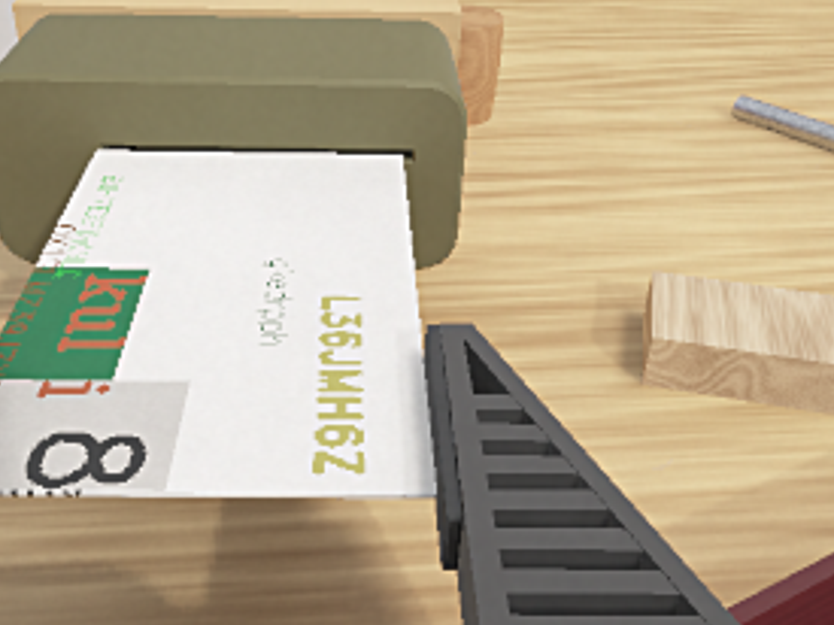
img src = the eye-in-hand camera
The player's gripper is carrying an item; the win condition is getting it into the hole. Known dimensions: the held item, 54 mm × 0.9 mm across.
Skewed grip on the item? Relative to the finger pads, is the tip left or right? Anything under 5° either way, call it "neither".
neither

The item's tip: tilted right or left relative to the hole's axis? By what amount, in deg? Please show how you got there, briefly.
Tip at [250, 154]
50 mm back along its center line: [218, 307]
If it were straight, that would be at [217, 307]
The difference has a component of 0.9 px right
At about 7.49 px/mm, that's 0.9 / 7.49 = 0.1 mm
Its back end leans asin(0.1 / 50) = 0° that way
Final answer: 0°

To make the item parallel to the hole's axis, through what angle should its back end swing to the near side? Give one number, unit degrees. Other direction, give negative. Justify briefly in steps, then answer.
If it were straight, the item would be seen about 25° from end-on
It's seen about 25° from end-on
Its back end leans 25 - 25 = 0°
Final answer: 0
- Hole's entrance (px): [258, 153]
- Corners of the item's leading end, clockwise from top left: [105, 150], [394, 154], [394, 159], [105, 154]
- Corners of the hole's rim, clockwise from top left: [106, 146], [409, 151], [409, 160], [107, 156]
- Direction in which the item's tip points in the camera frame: [-0.01, -0.56, 0.83]
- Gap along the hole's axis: 0.2 mm
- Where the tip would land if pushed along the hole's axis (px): [250, 154]
